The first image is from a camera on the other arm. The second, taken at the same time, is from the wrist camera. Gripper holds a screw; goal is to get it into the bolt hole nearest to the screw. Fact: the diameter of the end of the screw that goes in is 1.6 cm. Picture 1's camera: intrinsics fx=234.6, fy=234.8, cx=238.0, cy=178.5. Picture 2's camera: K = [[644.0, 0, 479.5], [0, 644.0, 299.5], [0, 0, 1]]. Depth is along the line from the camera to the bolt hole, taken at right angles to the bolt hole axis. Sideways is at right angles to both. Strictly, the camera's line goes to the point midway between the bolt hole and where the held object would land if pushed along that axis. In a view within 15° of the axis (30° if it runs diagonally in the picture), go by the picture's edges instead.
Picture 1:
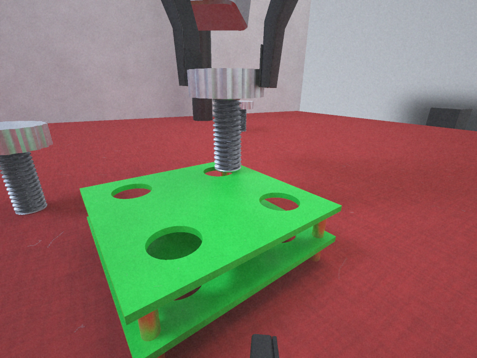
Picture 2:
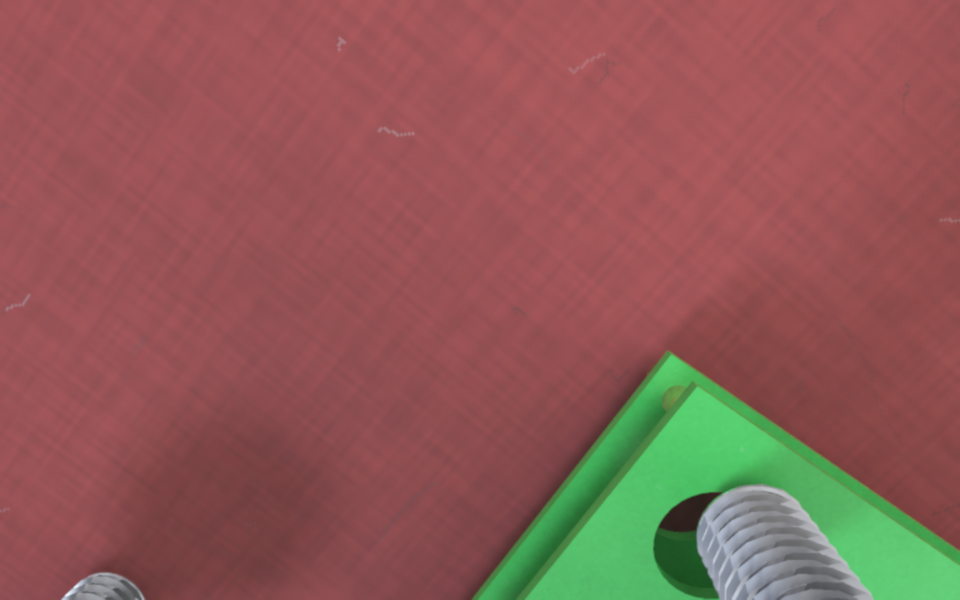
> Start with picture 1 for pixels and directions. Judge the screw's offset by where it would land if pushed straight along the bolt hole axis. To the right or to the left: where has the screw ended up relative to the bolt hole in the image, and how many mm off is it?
To the right, 5.5 mm
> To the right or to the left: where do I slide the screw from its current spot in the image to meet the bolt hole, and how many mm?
To the left, 5.5 mm
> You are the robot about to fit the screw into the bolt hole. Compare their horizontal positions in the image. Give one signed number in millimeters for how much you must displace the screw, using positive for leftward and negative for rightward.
+5.5 mm
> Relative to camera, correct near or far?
Near
